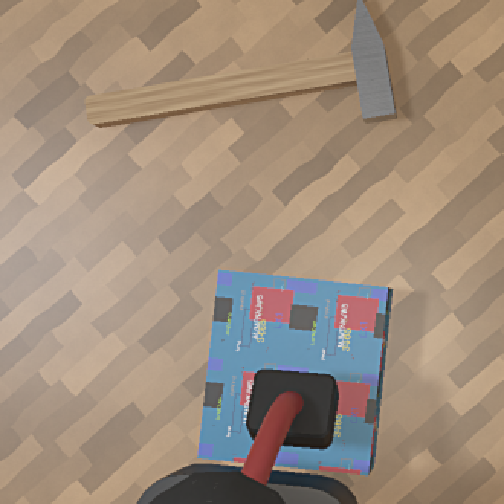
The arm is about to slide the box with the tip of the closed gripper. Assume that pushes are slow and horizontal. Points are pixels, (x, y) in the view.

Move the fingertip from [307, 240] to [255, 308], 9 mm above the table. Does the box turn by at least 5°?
Yes.

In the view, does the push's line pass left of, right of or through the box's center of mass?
Left of it

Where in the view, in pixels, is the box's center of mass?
[298, 370]

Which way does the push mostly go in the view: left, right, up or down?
down
